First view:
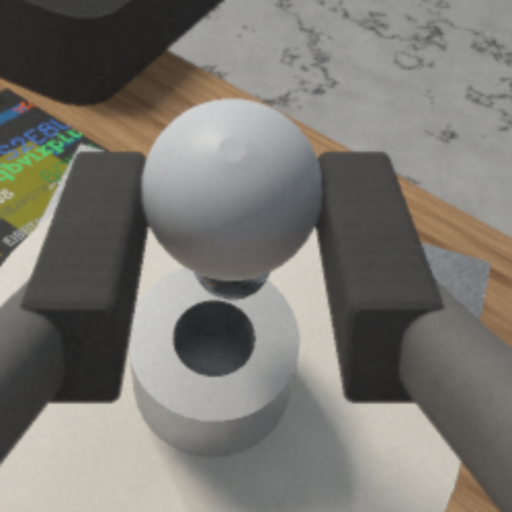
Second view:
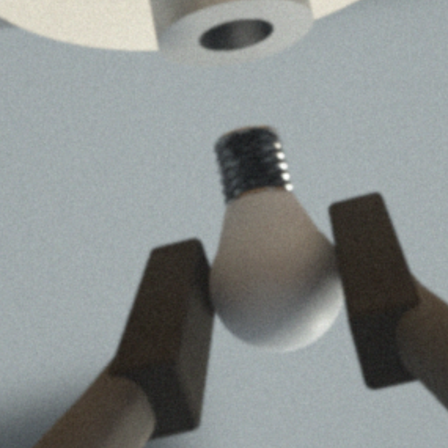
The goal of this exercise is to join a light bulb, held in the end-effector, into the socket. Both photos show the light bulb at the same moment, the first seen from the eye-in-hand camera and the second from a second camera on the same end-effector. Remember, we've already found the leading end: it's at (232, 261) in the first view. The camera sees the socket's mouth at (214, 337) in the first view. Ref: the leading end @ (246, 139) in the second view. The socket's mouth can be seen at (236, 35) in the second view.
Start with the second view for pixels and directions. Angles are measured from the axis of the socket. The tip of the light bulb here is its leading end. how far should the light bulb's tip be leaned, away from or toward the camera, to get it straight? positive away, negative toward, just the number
-10°
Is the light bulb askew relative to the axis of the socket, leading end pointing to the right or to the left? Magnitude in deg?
1 degree left
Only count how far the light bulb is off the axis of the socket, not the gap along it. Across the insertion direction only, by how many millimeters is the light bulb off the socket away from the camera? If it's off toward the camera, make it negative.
+4 mm
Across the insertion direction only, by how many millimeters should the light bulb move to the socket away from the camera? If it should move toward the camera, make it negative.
-4 mm
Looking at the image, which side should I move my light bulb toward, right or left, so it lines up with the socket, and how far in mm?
Right, 2 mm
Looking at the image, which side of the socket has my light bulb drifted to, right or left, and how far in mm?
Left, 2 mm
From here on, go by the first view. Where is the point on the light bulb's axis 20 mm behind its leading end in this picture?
(232, 207)
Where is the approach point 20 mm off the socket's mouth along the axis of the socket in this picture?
(217, 276)
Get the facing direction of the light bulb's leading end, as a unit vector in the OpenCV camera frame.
[0.00, 0.44, 0.90]
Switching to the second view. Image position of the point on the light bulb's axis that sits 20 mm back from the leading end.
(270, 250)
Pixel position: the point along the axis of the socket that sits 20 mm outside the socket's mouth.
(259, 149)
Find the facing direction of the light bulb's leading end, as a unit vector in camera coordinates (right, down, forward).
[-0.20, -0.93, 0.30]
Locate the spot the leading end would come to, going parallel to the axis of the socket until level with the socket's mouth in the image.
(228, 47)
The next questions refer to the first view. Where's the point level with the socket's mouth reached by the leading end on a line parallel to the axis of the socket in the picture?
(228, 313)
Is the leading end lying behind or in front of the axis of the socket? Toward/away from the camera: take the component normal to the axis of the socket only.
behind
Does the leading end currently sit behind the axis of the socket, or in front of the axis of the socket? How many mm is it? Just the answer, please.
4 mm behind
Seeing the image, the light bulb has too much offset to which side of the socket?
The right
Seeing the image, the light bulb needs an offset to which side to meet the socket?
The left
